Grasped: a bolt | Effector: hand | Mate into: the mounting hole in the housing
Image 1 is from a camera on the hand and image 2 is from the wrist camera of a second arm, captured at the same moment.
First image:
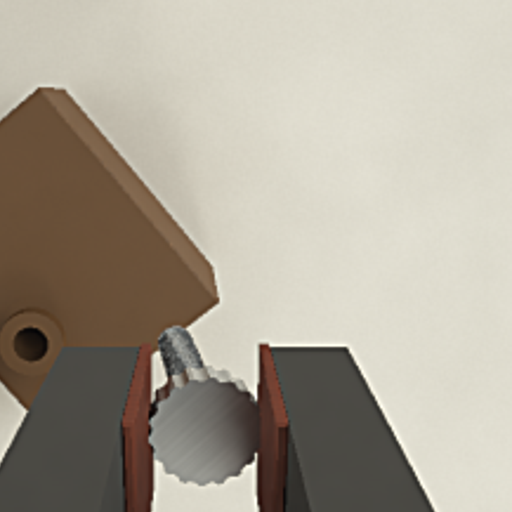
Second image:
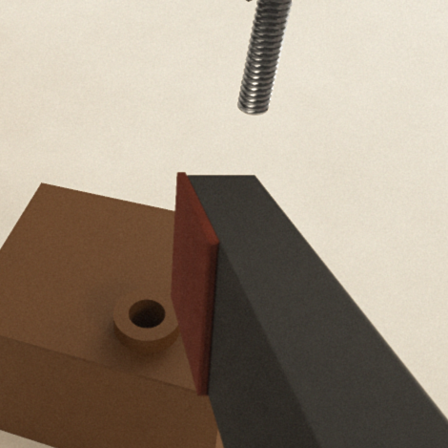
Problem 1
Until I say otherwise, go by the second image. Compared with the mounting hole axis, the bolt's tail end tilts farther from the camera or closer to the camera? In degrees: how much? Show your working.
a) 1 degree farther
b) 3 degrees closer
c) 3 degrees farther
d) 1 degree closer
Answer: Tip at [252, 107]
20 mm back along its center line: [273, 6]
If it were straight, that would be at [263, 9]
The difference has a component of 3.3 px farther from the camera
At about 3.07 px/mm, that's 3.3 / 3.07 = 1.1 mm
Its tail end leans asin(1.1 / 20) = 3° that way, so its tip points closer to the camera
Final answer: c
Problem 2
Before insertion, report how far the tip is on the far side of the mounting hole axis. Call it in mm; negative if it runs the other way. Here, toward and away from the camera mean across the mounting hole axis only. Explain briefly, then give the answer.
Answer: The second image: tip at [252, 107], mounting hole at [146, 313]
The first image: tip at [175, 343], mounting hole at [30, 344]
Let g be the gap along the axis, d the offset away from the second image's camera, and s the offset to the right in the second image
s ≈ 17.8 mm
In the second image it looks 38.2 mm out along the axis: 0.63 g + 0.78 d - 0.07 s = 38.2
In the first image it looks -12.0 mm out along the axis: 0.31 g - 0.94 d + 0.1 s = -12.0
Solving: g = 31.6 mm, d = 25.1 mm
Final answer: 25.1
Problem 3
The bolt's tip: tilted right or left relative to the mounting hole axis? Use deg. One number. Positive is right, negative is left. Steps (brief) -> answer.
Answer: Tip at [252, 107]
20 mm back along its center line: [273, 6]
If it were straight, that would be at [263, 9]
The difference has a component of 10.1 px right
At about 6.1 px/mm, that's 10.1 / 6.1 = 1.7 mm
Its tail end leans asin(1.7 / 20) = 5° that way, so its tip points left
Final answer: -5
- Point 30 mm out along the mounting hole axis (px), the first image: [4, 392]
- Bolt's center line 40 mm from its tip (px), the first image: [206, 432]
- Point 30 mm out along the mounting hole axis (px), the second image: [145, 202]
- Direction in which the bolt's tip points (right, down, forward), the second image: [-0.02, 0.71, 0.70]
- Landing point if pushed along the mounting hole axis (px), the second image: [238, 228]
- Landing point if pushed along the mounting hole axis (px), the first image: [176, 299]
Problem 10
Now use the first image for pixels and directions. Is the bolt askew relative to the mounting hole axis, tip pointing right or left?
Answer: Left
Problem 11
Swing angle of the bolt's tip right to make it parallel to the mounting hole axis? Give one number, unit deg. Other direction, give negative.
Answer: 6
